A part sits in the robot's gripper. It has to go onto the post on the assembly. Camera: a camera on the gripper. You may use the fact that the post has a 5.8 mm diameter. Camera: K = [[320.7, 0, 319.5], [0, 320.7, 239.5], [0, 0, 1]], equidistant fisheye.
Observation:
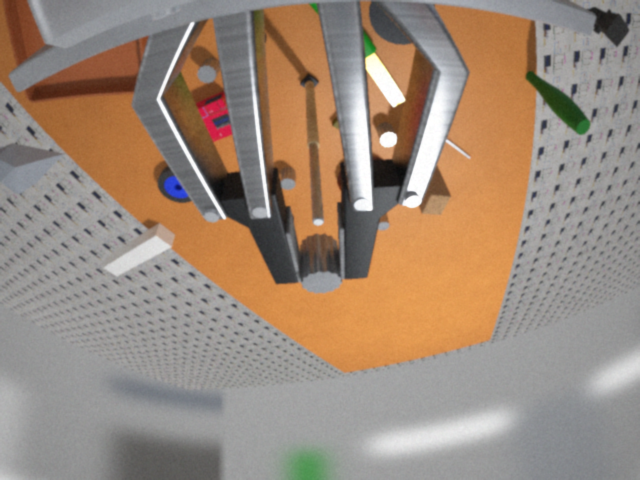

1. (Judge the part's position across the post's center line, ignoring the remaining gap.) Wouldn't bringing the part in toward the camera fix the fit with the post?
No
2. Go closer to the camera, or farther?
Farther.
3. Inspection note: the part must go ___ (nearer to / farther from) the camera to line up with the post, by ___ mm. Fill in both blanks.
Farther from, 7 mm
